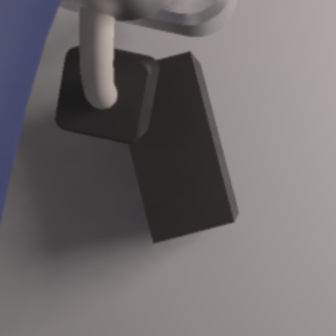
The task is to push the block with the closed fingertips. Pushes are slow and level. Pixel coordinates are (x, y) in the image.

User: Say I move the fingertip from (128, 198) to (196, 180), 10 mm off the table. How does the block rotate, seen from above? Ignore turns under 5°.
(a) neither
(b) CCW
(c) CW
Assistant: b
